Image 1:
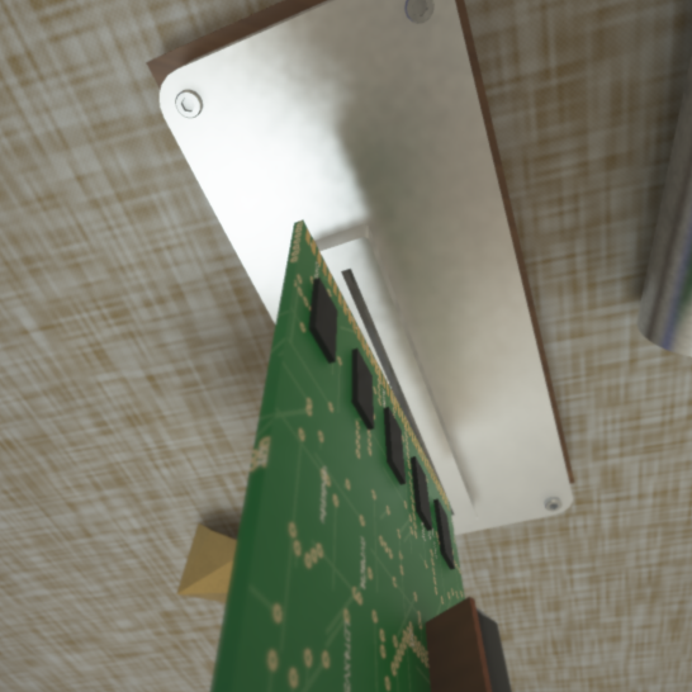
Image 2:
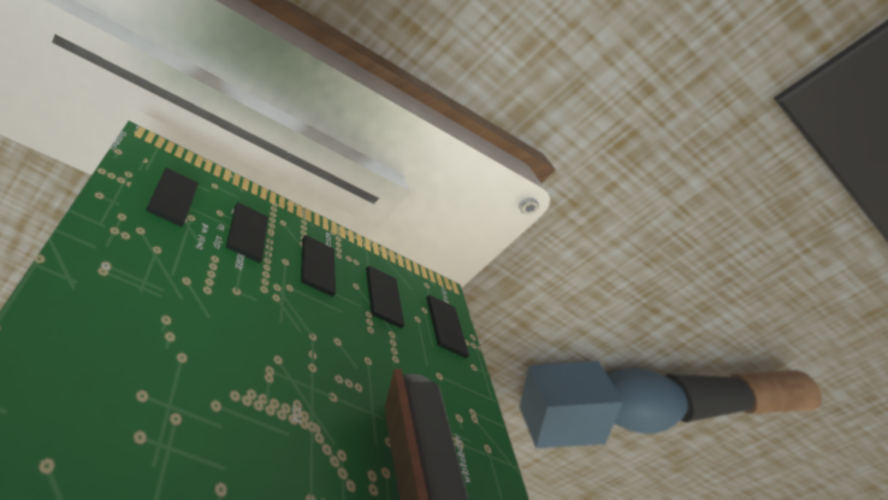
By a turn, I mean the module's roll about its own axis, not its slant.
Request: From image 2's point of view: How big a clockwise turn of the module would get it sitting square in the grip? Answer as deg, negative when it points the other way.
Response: -27
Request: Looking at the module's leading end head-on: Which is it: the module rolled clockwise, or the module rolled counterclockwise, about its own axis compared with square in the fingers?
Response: Counterclockwise
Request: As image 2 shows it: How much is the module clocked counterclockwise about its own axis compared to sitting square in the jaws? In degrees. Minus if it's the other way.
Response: -27
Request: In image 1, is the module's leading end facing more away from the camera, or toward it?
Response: Away
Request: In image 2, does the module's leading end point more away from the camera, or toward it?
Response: Away
